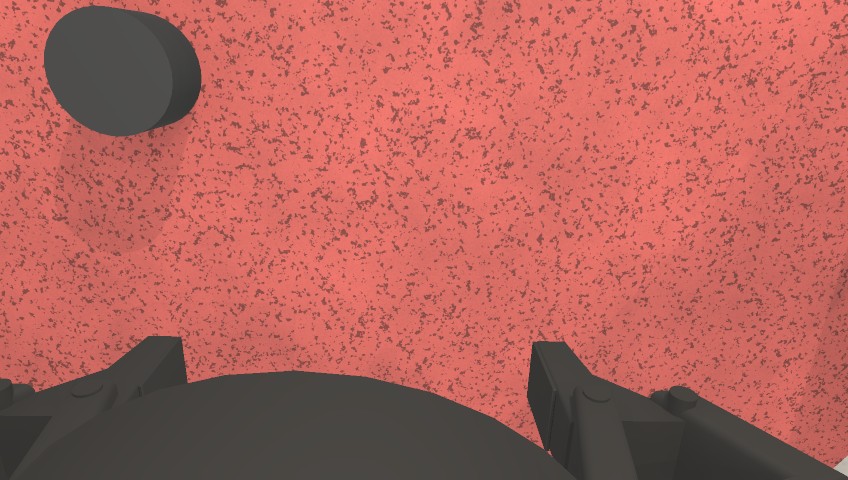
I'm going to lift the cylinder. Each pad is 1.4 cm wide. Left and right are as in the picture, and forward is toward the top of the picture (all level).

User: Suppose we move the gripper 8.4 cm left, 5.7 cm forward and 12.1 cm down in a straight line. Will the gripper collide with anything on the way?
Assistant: Yes.
